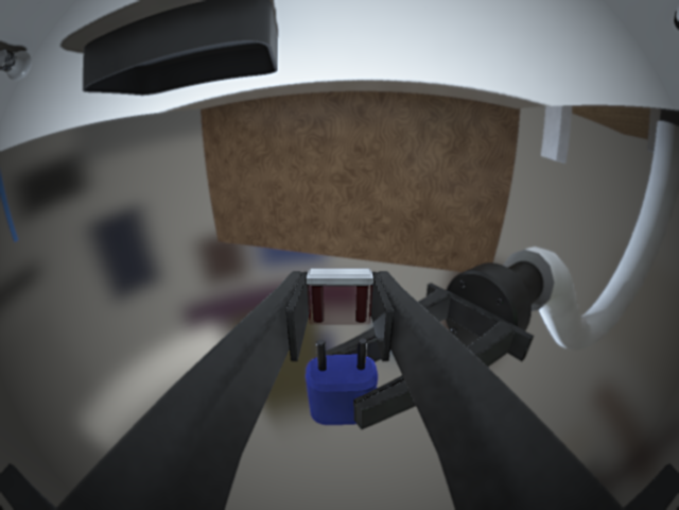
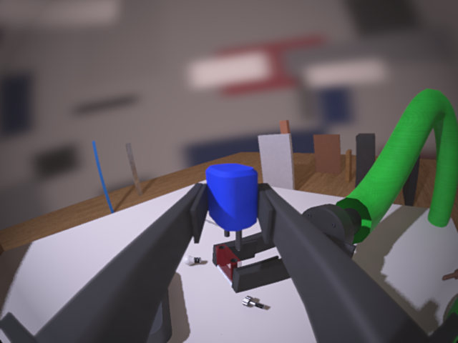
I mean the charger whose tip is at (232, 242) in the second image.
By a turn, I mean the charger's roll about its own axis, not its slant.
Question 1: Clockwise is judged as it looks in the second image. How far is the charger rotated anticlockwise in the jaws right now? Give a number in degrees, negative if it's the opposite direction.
26

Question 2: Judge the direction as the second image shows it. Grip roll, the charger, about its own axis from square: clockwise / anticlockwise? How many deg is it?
26° anticlockwise

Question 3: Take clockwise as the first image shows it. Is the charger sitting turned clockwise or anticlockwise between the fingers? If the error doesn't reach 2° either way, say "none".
clockwise
